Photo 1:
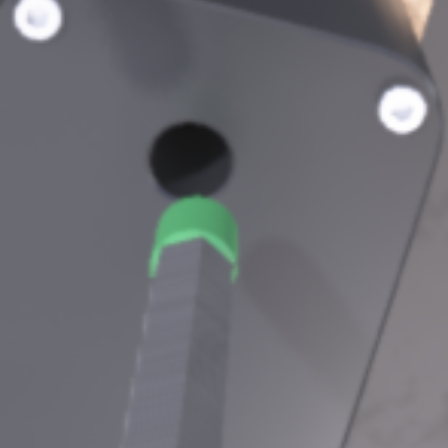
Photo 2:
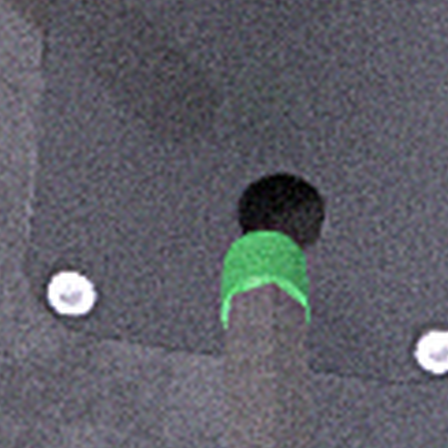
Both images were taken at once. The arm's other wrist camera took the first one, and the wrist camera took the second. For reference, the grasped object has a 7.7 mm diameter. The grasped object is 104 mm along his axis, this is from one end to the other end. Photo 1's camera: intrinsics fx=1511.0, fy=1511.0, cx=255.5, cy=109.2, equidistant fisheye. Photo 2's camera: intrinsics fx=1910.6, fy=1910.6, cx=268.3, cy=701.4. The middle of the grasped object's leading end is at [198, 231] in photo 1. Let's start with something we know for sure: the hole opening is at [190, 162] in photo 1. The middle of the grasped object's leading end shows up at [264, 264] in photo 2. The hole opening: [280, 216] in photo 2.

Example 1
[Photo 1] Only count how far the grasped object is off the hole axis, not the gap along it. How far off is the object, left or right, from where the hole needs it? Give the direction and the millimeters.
2 mm right
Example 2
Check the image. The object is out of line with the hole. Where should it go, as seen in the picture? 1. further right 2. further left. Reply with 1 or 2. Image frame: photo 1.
2
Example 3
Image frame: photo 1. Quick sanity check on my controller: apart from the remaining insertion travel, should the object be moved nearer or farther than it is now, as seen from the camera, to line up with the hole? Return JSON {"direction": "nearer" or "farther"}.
{"direction": "nearer"}
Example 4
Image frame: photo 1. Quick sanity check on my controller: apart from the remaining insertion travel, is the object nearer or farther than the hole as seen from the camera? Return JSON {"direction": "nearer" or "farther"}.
{"direction": "farther"}
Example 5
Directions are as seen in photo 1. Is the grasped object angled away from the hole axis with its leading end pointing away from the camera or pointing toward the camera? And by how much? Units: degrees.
0°
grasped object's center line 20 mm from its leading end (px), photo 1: [186, 319]
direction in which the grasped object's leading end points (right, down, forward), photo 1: [0.01, -0.30, 0.95]
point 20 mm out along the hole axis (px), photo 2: [281, 317]
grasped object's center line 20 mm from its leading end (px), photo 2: [265, 376]
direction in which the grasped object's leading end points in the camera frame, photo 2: [0.00, -0.65, 0.76]
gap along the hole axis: 14 mm
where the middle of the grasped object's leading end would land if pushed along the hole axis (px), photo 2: [265, 197]
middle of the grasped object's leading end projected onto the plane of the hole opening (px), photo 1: [204, 182]
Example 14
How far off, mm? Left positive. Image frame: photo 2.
2 mm
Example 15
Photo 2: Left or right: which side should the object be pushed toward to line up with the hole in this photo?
right
